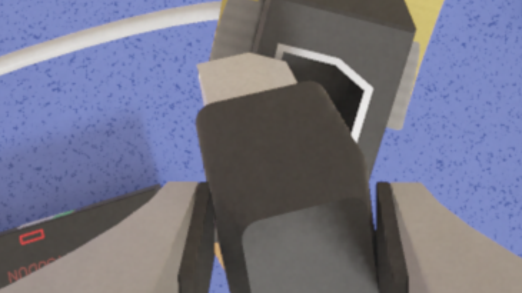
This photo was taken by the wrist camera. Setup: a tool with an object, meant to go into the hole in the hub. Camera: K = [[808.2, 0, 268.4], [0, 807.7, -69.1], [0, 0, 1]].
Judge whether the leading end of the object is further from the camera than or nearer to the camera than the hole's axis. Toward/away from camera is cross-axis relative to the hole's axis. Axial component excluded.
Nearer

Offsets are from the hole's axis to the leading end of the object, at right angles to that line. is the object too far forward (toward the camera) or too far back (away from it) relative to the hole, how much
too far forward, 1.9 mm

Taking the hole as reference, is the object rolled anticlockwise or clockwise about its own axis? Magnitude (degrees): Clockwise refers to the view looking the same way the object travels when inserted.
Anticlockwise, 23°

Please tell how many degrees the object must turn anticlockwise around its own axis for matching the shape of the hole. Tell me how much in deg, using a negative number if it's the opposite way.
-23

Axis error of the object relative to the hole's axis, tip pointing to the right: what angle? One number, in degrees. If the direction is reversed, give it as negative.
-14

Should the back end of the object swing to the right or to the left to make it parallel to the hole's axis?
Left

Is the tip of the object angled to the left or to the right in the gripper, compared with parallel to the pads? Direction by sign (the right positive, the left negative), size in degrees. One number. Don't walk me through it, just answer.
-14

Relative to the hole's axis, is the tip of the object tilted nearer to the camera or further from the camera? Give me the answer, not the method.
Nearer

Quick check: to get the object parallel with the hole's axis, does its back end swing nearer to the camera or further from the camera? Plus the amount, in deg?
Nearer, 2°
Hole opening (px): (310, 117)
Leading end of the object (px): (249, 108)
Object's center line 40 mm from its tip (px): (312, 272)
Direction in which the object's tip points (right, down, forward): [-0.20, -0.25, 0.95]
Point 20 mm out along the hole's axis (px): (312, 182)
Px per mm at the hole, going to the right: 6.1
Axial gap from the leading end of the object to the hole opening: 2.2 mm
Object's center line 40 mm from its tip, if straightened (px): (227, 264)
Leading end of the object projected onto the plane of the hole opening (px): (249, 103)
